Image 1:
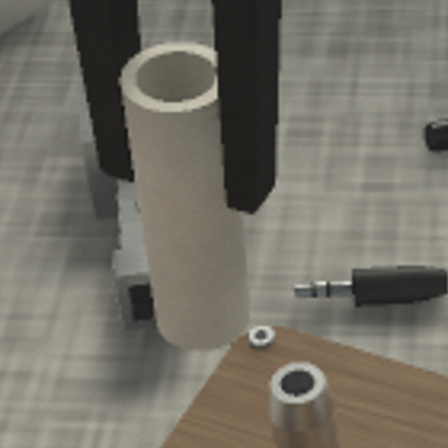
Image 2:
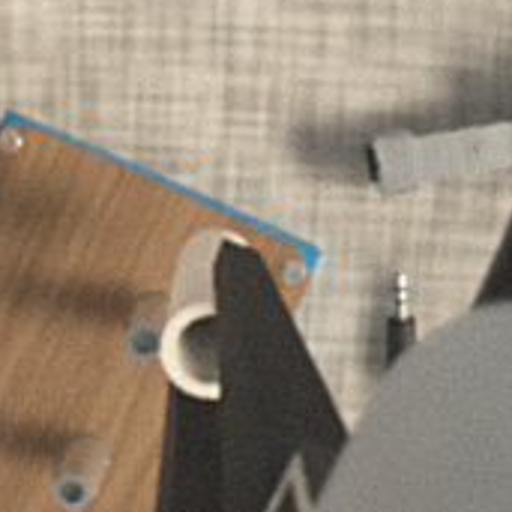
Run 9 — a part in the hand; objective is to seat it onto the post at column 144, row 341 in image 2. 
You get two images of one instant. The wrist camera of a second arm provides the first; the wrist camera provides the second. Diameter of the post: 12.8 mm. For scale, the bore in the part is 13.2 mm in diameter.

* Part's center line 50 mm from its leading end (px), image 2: (212, 341)
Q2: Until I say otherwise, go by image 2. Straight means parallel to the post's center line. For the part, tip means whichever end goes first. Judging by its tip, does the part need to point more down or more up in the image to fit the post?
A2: down
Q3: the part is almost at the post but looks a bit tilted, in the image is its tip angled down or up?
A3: its tip is angled up.
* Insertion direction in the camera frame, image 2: [0.18, -0.21, 0.96]
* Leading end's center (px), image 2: (215, 266)
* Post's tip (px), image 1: (297, 382)
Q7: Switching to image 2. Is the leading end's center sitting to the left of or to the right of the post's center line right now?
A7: Right
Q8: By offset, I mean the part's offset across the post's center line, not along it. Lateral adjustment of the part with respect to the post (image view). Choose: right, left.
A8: Left
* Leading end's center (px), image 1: (203, 317)
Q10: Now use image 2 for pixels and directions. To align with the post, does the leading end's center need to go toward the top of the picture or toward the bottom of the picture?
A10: Down
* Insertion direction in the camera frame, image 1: [0.09, 0.59, 0.80]
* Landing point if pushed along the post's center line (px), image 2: (215, 265)
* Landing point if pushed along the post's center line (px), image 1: (204, 320)
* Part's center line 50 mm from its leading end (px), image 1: (178, 100)
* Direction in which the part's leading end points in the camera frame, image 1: [0.02, 0.60, 0.80]
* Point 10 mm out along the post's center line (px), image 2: (140, 353)
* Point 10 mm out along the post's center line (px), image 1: (291, 345)
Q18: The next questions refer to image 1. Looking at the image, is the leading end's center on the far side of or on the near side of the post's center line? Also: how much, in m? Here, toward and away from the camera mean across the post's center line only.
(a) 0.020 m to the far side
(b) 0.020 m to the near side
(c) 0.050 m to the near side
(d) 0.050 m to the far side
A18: a
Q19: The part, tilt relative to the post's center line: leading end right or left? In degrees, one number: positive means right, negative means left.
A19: -4
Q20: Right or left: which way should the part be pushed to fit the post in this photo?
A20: It should be pushed to the right.
